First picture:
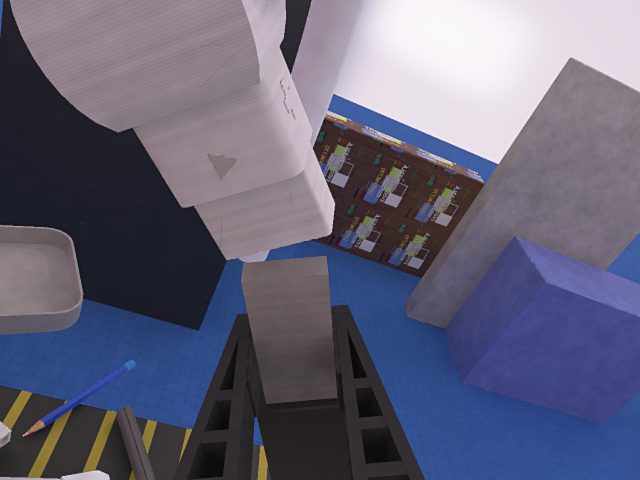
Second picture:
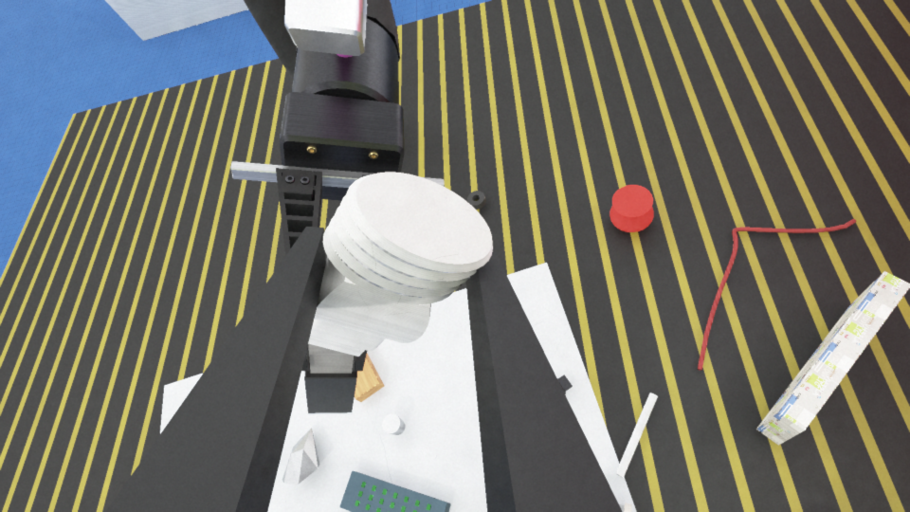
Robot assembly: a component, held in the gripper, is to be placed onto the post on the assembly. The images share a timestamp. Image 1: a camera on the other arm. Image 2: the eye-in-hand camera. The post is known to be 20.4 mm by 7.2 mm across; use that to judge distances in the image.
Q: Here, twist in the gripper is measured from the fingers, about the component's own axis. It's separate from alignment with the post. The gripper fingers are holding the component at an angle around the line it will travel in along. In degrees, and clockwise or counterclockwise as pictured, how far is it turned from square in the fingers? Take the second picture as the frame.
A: 4.1 degrees, clockwise
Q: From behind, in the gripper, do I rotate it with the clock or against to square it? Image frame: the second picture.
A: against
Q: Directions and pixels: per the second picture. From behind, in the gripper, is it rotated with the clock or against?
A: with
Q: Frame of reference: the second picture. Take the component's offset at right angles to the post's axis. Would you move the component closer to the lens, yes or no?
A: No
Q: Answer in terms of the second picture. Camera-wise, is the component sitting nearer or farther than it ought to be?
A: nearer
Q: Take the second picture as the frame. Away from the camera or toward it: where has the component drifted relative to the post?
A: Toward it
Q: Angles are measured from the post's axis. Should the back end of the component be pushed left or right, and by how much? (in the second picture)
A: Left, 16.2°
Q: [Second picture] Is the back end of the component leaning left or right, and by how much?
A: Right, 16.2°
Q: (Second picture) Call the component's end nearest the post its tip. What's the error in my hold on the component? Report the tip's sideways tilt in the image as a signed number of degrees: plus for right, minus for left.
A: -16.2°
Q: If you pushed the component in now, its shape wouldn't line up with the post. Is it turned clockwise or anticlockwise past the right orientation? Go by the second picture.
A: It's turned clockwise past it.
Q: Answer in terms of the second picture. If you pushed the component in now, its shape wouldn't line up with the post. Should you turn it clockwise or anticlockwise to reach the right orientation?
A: Turn it anticlockwise.
